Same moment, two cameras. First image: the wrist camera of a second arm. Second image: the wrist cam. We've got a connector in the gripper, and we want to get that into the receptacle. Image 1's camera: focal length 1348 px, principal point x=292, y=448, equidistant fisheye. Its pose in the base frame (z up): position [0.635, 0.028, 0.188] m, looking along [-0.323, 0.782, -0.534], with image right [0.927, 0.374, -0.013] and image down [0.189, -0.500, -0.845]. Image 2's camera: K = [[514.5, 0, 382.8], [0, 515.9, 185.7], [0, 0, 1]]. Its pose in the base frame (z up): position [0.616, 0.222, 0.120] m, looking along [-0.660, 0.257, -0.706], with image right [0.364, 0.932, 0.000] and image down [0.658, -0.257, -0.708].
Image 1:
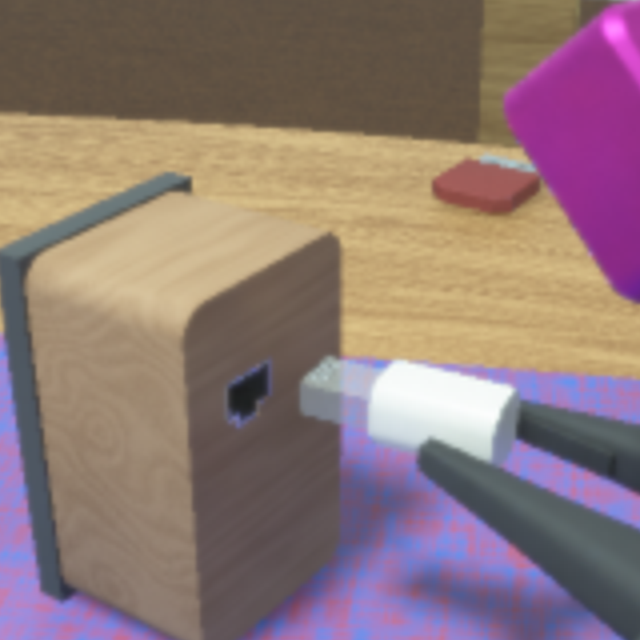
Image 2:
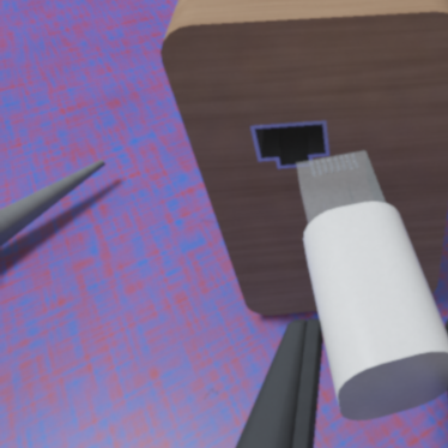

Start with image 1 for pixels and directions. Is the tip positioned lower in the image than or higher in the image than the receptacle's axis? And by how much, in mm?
5.4 mm higher

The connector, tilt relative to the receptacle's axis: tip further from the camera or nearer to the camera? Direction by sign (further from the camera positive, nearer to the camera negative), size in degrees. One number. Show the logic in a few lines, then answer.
Tip at x=313, y=384
30 mm back along its center line: x=459, y=420
If it were straight, that would be at x=448, y=432
The difference has a component of 8.5 px further from the camera
At about 2.29 px/mm, that's 8.5 / 2.29 = 3.7 mm
Its back end leans asin(3.7 / 30) = 7° that way, so its tip points nearer to the camera
So: -7

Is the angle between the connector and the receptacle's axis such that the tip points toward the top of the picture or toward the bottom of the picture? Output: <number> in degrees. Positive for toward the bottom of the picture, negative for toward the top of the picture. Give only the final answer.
5

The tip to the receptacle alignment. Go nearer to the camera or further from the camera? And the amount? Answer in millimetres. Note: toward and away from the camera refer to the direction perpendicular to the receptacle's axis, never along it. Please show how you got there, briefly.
Image 1: tip at x=313, y=384, receptacle at x=248, y=391
Image 2: tip at x=332, y=170, receptacle at x=291, y=141
Let g be the gap along the axis, d the offset away from image 1's camera, and s the offset downward in image 1
s ≈ -5.4 mm
In image 1 it looks 11.3 mm out along the axis: 0.84 g + 0.55 d + 0.01 s = 11.3
In image 2 it looks 6.9 mm across the axis (right is positive): 0.88 d - 0.47 s = 6.9
Solving: g = 10.3 mm, d = 5.0 mm
So: 5.0 mm nearer

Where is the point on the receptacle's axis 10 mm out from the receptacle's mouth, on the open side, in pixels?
x=290, y=406

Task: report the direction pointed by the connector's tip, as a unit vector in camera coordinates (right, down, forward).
[-0.88, -0.24, 0.40]

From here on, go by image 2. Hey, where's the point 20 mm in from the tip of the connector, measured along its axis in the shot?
x=360, y=262

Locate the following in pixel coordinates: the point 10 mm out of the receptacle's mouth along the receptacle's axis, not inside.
x=290, y=179

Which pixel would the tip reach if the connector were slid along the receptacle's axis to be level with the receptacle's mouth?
x=329, y=132

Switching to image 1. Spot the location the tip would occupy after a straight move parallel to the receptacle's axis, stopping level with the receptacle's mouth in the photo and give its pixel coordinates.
x=271, y=369

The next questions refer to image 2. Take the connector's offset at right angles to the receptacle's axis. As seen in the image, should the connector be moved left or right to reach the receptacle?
Left

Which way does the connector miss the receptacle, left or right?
right
